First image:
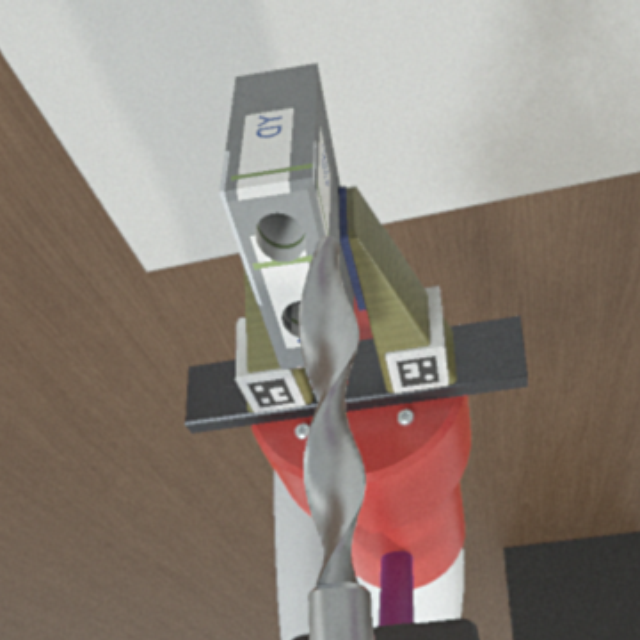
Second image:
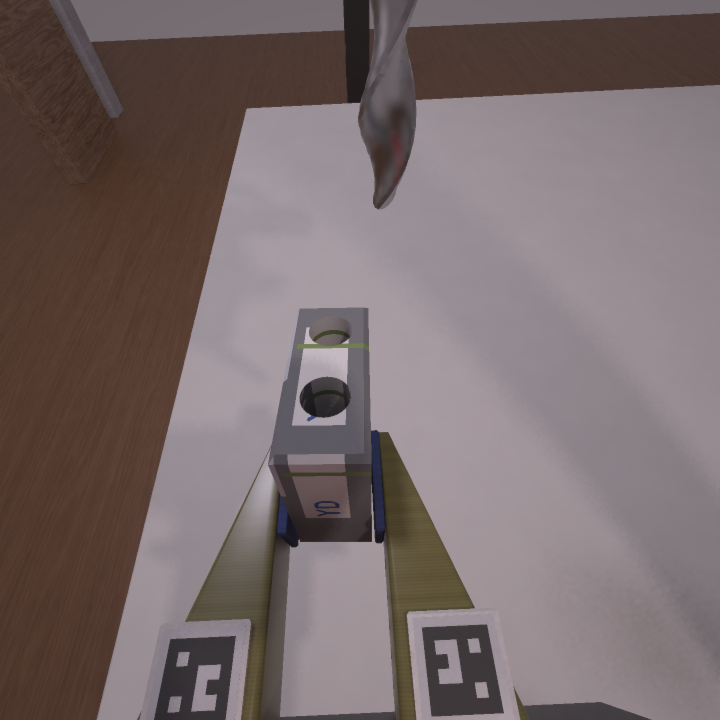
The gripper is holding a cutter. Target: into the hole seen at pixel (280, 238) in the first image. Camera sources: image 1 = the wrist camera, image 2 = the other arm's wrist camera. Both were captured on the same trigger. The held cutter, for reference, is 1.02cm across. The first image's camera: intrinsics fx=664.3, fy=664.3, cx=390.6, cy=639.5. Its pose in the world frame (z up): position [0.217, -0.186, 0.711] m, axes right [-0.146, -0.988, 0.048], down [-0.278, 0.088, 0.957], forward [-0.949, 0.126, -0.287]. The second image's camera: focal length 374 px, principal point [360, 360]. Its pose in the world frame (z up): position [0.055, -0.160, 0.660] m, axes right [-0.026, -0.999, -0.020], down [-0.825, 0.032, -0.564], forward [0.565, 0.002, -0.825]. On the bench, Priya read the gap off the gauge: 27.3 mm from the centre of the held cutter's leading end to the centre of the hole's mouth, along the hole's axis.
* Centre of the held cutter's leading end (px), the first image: [325, 256]
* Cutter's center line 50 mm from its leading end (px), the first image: [337, 541]
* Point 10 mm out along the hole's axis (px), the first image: [278, 270]
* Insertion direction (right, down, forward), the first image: [-0.02, -0.90, 0.43]
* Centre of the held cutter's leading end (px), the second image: [385, 192]
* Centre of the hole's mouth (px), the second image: [330, 330]
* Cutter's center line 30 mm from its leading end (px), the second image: [390, 13]
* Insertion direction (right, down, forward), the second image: [0.02, 0.69, 0.73]
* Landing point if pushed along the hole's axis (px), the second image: [382, 296]
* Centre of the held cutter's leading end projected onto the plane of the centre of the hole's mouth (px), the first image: [328, 162]

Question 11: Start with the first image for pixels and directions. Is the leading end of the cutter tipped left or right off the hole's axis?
Left

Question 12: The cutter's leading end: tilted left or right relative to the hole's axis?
Left

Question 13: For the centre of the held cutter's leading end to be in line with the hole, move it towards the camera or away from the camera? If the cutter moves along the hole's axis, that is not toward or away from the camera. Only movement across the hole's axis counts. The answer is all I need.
Away

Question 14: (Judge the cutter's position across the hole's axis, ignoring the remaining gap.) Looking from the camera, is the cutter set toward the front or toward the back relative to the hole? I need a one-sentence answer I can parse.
It is set toward the front.

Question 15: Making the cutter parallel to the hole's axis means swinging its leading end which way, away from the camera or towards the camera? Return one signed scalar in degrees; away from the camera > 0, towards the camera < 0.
+18

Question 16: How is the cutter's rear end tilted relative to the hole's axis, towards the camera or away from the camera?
Away

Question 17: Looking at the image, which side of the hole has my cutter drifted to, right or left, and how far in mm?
Right, 9 mm

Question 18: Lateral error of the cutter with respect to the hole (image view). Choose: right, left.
Right
